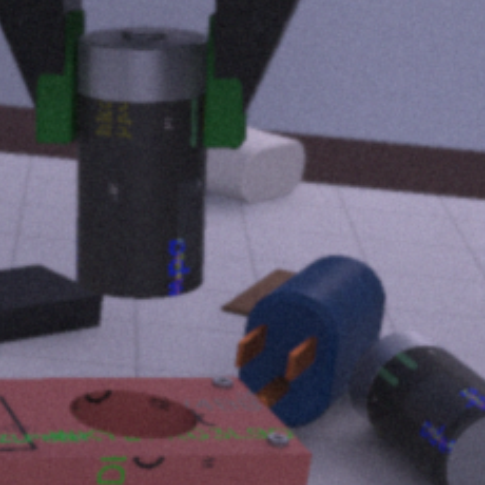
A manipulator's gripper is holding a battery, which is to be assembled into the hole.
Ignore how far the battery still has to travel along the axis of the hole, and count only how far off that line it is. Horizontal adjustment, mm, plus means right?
2.1 mm

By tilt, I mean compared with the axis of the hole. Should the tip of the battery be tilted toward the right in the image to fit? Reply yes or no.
no

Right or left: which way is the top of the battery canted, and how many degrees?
Left, 6 degrees

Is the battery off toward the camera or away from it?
toward
